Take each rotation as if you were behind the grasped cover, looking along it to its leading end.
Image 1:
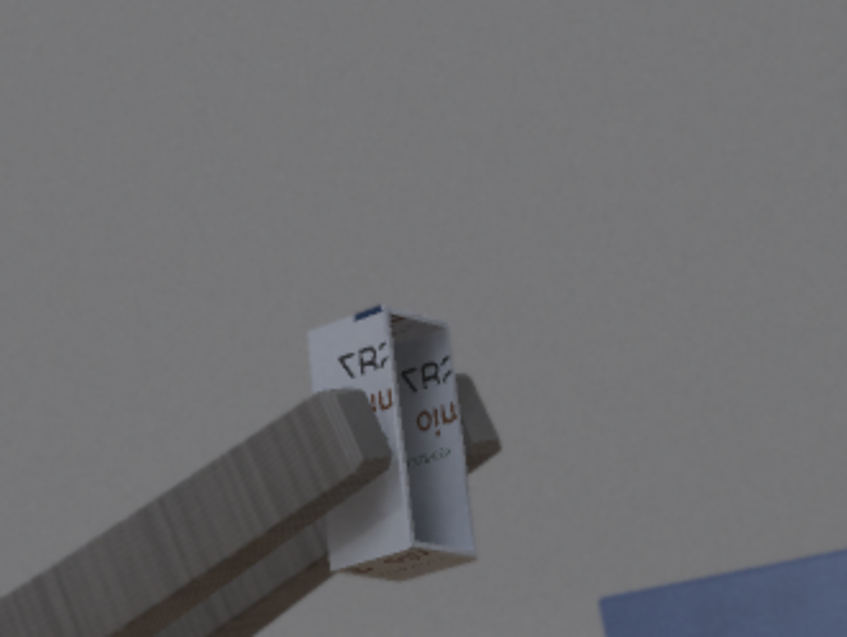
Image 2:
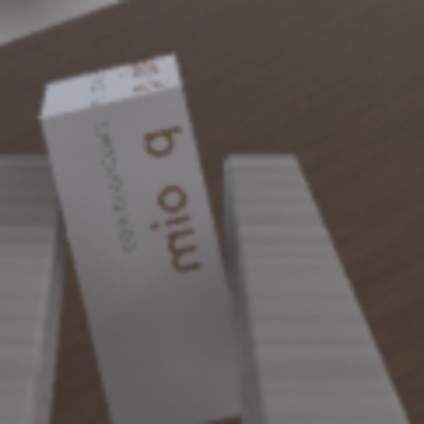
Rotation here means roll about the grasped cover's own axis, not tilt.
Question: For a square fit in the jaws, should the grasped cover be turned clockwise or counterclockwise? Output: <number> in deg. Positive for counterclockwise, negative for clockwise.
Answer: -13
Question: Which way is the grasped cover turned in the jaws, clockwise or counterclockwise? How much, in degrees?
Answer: Counterclockwise, 13 degrees
